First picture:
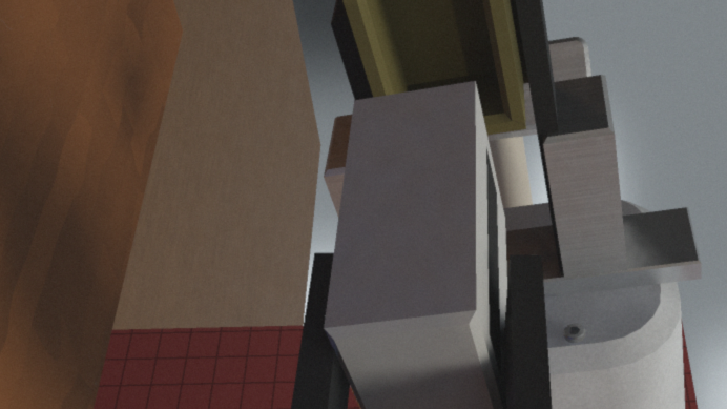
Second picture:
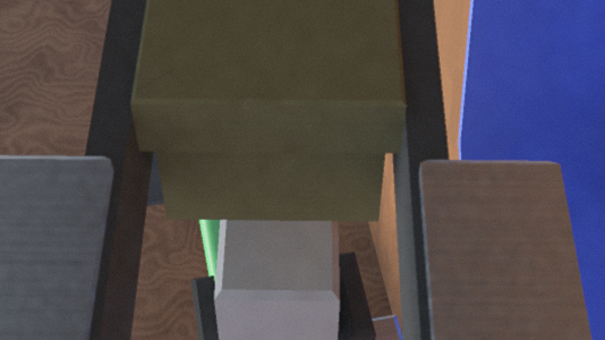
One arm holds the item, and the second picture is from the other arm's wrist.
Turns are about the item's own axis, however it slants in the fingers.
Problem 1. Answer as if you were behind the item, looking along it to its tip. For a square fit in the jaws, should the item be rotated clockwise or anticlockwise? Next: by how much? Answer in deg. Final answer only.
clockwise, 12 deg

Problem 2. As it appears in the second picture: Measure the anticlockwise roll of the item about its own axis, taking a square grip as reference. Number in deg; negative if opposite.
-12
